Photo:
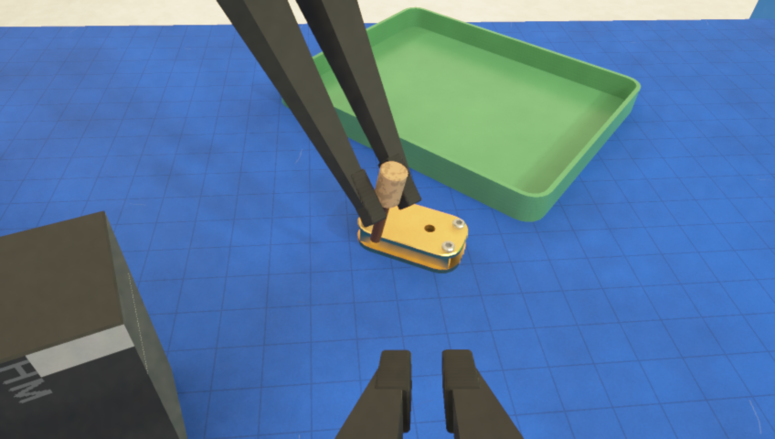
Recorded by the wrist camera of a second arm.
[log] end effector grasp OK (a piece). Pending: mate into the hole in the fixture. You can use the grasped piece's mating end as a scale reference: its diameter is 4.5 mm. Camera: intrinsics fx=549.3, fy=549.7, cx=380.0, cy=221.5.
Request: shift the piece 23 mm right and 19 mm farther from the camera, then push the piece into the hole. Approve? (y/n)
No. Tilt the piece's top 9 degrees left and 3 degrees farther from the camera, pivoting on its tip. Then make that move, and guide it straight in.
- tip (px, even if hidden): (375, 239)
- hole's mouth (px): (429, 228)
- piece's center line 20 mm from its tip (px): (384, 206)
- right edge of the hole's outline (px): (435, 229)
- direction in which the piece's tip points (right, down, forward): [-0.18, 0.67, 0.72]
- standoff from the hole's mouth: 9 mm
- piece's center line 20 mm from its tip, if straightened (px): (376, 203)
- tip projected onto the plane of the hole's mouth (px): (374, 254)
